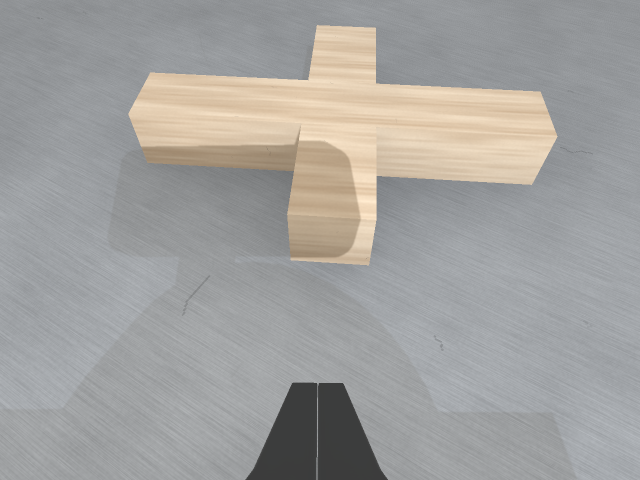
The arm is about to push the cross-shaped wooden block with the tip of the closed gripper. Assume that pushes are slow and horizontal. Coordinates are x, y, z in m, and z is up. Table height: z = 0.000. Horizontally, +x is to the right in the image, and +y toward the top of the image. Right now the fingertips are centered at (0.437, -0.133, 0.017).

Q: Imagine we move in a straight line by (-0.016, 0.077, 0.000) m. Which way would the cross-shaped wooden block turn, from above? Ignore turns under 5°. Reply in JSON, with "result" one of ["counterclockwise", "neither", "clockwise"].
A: {"result": "clockwise"}

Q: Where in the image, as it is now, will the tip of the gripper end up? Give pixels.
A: (269, 160)

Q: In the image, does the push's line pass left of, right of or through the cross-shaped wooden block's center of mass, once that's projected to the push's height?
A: Left of it

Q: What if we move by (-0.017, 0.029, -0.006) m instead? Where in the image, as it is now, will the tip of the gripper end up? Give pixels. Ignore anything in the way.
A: (254, 300)
